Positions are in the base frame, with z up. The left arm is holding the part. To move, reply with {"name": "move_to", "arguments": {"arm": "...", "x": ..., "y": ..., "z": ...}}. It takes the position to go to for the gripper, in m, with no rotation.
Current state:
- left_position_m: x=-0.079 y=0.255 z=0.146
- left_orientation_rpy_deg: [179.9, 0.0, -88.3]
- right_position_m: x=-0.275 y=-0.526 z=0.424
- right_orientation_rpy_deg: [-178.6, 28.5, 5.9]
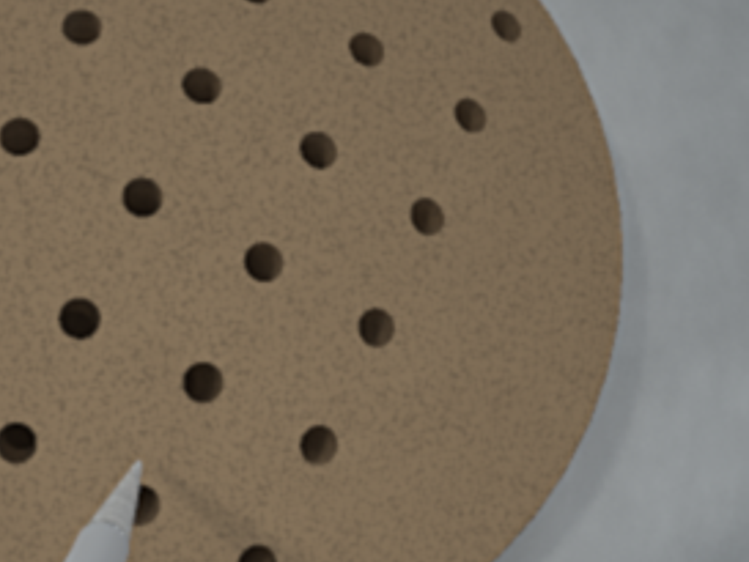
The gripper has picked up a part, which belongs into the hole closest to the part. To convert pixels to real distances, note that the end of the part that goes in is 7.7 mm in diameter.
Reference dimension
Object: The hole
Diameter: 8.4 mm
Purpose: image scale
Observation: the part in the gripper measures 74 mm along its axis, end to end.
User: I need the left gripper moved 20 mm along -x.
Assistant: {"name": "move_to", "arguments": {"arm": "left", "x": -0.099, "y": 0.255, "z": 0.146}}
